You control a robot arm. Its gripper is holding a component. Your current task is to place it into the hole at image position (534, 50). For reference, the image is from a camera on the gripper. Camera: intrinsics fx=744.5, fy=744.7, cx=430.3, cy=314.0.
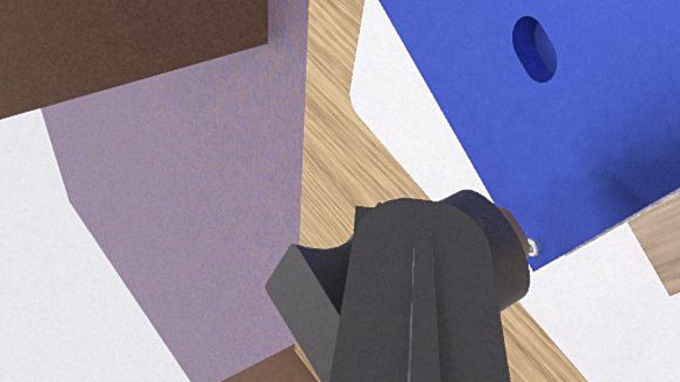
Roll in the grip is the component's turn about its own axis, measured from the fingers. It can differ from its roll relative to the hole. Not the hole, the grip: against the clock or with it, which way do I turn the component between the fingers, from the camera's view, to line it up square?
against
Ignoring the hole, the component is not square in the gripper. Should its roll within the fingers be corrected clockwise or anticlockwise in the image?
Anticlockwise
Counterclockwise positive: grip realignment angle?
+23°
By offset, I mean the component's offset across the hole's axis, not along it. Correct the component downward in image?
No
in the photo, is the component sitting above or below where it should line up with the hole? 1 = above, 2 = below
2
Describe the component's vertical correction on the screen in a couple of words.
Move it up
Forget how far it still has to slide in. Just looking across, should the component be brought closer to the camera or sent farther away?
closer
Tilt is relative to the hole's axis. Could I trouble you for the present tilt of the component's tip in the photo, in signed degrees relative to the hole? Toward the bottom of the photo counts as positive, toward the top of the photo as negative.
-2°
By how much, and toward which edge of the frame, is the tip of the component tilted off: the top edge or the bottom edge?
2° toward the top edge
